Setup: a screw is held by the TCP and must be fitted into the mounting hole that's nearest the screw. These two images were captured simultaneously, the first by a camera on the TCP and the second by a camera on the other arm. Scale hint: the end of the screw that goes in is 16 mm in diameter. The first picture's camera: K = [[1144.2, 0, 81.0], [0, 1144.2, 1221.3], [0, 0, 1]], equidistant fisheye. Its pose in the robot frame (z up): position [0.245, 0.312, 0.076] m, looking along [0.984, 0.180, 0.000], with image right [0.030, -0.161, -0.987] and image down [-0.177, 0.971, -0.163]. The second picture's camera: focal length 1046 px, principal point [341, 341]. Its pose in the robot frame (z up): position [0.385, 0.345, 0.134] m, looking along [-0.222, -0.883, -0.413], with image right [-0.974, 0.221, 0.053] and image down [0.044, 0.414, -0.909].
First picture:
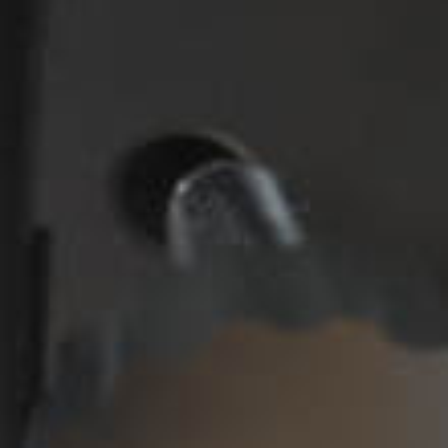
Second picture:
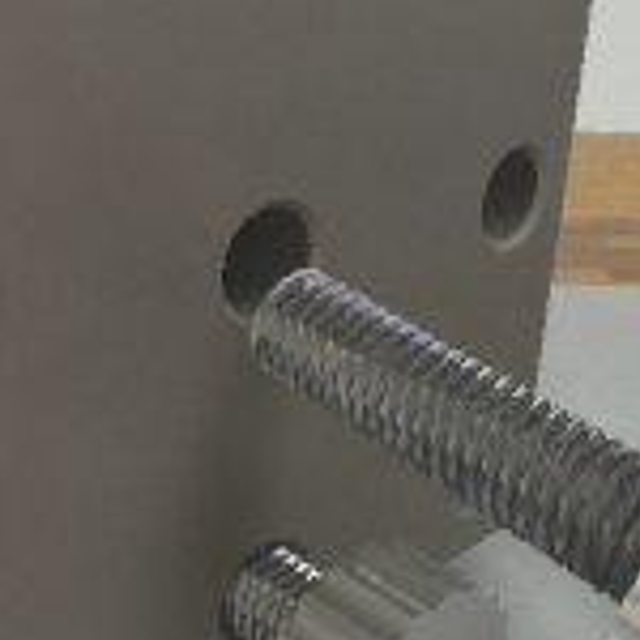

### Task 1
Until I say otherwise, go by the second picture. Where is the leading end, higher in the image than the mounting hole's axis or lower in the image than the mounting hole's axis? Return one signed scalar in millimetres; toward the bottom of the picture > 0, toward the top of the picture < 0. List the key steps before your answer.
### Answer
Leading end at [290, 318], mounting hole at [274, 266]
Gap along the axis ≈ 4.3 mm
Pushed straight in, it lands at [270, 309]
Its miss has a component of 40.8 px toward the bottom of the picture
Scale that way ≈ 7.13 px/mm
Offset = 40.8 / 7.13 = 5.7 mm
Answer: 5.7

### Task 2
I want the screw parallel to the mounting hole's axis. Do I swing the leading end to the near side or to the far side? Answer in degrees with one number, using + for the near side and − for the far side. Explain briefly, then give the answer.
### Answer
If it were straight, the screw would be seen about 48° from end-on
It's seen about 52° from end-on
Its rear end leans 52 - 48 = 4° to the far side, so its leading end points to the near side
Answer: -4

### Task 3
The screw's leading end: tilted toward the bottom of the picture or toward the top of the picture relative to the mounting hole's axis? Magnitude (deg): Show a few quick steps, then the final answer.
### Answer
Leading end at [290, 318]
50 mm back along its center line: [591, 504]
If it were straight, that would be at [601, 462]
The difference has a component of 43.4 px toward the bottom of the picture
At about 9.09 px/mm, that's 43.4 / 9.09 = 4.8 mm
Its rear end leans asin(4.8 / 50) = 6° that way, so its leading end points toward the top of the picture
Answer: 6 degrees up

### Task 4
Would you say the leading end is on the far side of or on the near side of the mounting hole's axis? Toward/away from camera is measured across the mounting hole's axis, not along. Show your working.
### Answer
The second picture: leading end at [290, 318], mounting hole at [274, 266]
The first picture: leading end at [237, 216], mounting hole at [186, 195]
Let g be the gap along the axis, d the offset away from the second picture's camera, and s the offset downward in the second picture
s ≈ 5.7 mm
In the second picture it looks 4.8 mm out along the axis: 0.72 g + 0.69 d - 0.02 s = 4.8
In the first picture it looks 0.8 mm out along the axis: 0.29 g - 0.9 d + 0.34 s = 0.8
Solving: g = 4.3 mm, d = 2.6 mm
Answer: far side

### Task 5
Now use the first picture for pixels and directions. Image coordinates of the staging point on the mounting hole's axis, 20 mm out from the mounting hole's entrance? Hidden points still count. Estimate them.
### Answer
[170, 241]

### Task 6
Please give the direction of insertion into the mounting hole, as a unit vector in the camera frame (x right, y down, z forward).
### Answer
[0.15, -0.92, 0.37]

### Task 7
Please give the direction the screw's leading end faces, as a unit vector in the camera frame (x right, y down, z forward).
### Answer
[0.04, -0.93, 0.37]

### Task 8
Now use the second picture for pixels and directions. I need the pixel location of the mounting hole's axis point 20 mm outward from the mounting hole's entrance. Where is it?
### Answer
[379, 310]

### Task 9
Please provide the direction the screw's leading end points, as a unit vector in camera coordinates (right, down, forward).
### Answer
[-0.70, -0.43, 0.58]

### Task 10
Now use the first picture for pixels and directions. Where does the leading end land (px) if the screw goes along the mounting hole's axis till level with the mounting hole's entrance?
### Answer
[238, 207]

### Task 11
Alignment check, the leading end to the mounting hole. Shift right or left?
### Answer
left

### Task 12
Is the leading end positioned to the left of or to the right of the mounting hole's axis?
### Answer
right
